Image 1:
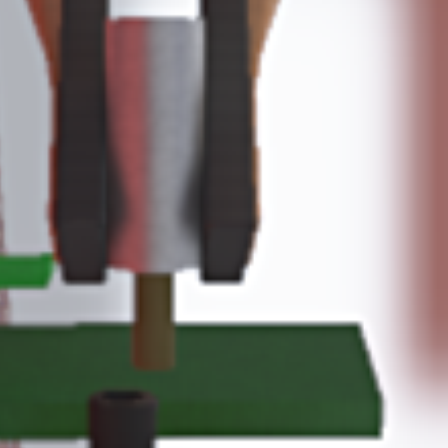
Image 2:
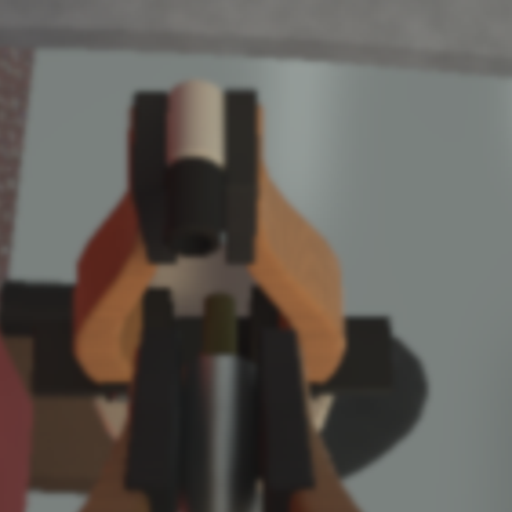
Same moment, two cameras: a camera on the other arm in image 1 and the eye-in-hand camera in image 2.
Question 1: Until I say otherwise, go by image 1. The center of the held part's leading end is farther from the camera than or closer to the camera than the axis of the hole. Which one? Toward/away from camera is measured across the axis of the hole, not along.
closer
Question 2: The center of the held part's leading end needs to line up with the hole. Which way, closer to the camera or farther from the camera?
farther
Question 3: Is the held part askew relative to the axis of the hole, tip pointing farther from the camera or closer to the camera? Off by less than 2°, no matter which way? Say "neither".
neither
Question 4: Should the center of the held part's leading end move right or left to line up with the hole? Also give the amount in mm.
left, 3.6 mm
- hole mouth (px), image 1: [122, 395]
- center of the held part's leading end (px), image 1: [154, 366]
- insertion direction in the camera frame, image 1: [0.00, 0.94, 0.34]
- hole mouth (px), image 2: [193, 244]
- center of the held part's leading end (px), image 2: [219, 300]
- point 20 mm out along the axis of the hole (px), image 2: [192, 372]
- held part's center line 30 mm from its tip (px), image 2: [218, 499]
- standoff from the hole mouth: 5.1 mm
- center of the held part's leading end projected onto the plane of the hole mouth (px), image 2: [219, 269]
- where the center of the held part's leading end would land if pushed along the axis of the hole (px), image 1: [153, 410]
